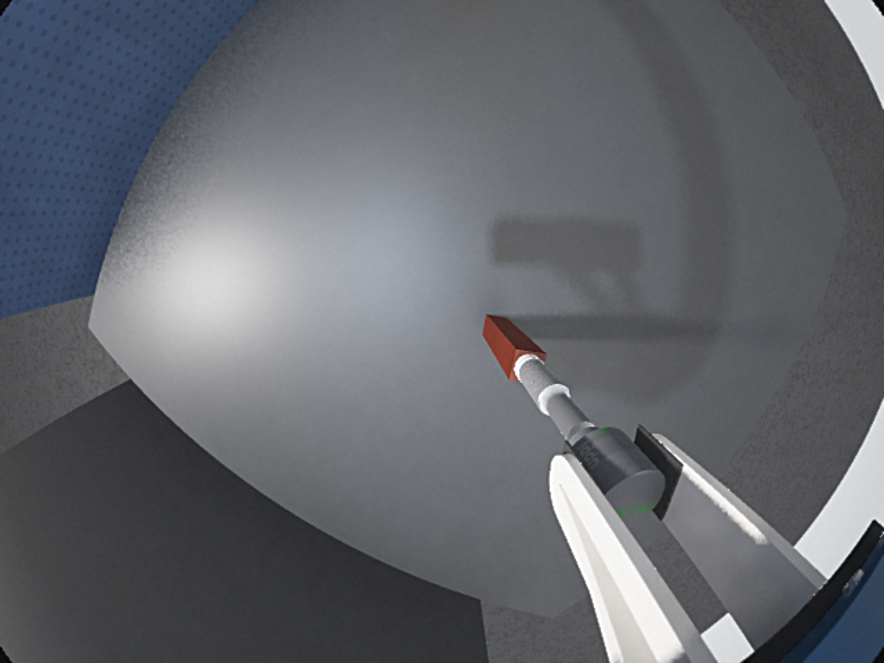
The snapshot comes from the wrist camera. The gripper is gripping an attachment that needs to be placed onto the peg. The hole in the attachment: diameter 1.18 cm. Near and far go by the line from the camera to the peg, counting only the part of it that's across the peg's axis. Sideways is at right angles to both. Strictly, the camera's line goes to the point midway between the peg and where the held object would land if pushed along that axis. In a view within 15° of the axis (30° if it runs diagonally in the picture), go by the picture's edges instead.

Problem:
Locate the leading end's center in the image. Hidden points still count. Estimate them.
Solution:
(585, 445)
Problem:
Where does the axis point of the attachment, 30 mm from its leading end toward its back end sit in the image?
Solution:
(626, 502)
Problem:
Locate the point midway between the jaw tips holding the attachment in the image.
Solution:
(599, 460)
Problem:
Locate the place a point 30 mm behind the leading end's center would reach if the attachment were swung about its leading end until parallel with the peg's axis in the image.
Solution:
(623, 498)
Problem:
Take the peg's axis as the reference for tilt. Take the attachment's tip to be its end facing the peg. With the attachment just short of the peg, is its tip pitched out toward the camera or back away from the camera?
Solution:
Out toward the camera
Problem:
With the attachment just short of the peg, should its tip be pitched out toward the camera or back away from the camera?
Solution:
Back away from the camera
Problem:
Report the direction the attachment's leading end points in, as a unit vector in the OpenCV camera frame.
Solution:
[-0.08, -0.29, 0.95]
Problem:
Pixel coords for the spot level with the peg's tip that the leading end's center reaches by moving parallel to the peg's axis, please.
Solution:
(577, 434)
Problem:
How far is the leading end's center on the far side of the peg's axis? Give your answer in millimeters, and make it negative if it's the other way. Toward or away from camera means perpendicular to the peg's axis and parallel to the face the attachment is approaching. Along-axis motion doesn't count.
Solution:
-1.6
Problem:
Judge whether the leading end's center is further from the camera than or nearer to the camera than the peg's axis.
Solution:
Nearer
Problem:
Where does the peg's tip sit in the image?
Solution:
(581, 435)
